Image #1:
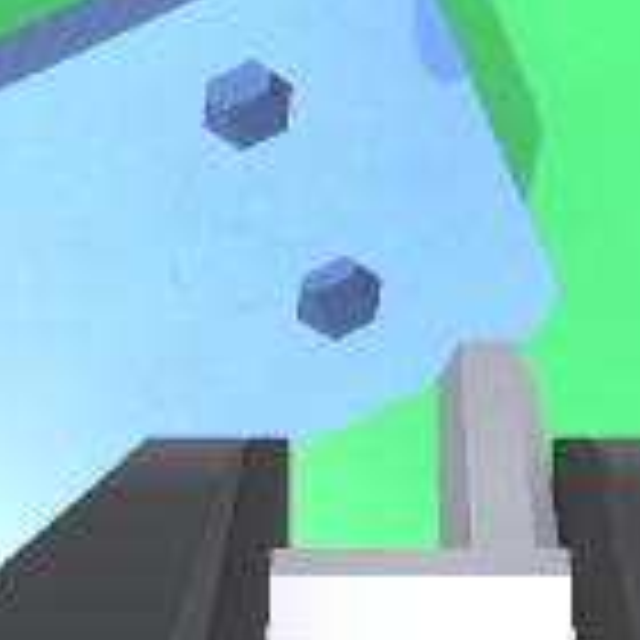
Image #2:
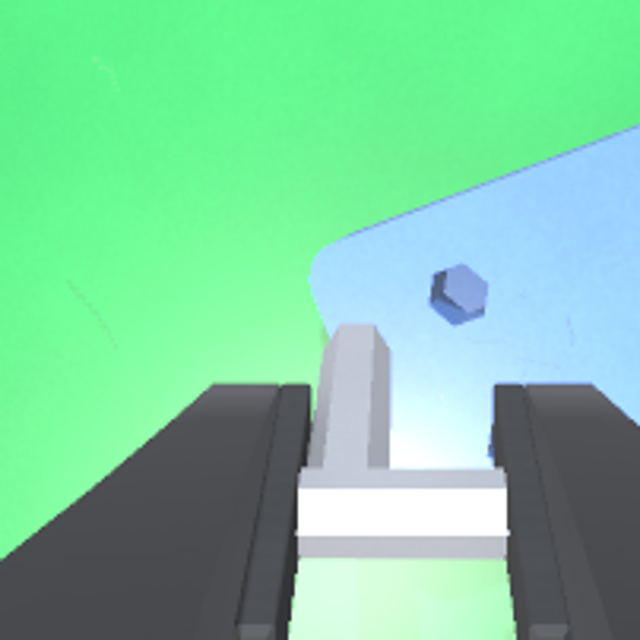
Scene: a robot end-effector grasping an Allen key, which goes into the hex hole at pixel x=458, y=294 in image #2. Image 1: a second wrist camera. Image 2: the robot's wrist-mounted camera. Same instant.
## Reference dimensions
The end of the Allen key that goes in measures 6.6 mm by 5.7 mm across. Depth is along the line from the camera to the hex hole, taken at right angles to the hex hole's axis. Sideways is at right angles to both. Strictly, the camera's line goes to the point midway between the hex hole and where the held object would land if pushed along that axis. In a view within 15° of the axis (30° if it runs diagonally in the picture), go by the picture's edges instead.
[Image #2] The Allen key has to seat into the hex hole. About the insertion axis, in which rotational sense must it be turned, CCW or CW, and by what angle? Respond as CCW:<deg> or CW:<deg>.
CCW:23
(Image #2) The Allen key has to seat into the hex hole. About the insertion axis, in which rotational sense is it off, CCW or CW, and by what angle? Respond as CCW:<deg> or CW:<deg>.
CW:23
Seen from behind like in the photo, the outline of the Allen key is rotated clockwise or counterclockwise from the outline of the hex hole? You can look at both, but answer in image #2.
clockwise
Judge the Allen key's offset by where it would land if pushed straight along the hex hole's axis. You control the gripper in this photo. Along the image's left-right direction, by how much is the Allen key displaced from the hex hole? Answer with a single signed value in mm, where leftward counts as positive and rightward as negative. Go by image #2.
+6.2 mm
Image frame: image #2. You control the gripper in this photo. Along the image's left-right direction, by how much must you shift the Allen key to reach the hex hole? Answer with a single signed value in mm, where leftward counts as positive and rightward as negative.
-6.2 mm
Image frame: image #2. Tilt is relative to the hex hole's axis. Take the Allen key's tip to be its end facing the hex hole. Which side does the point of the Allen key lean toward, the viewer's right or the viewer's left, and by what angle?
The viewer's left, 13°
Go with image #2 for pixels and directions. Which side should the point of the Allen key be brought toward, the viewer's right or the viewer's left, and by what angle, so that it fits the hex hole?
The viewer's right, 13°
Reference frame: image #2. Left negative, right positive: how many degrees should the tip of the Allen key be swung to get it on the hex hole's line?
13°
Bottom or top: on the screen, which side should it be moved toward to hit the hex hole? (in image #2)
top
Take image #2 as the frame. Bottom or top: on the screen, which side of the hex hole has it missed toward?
bottom
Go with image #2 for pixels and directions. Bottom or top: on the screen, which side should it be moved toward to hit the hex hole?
top
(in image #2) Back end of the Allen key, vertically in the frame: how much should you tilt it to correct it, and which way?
9°, up
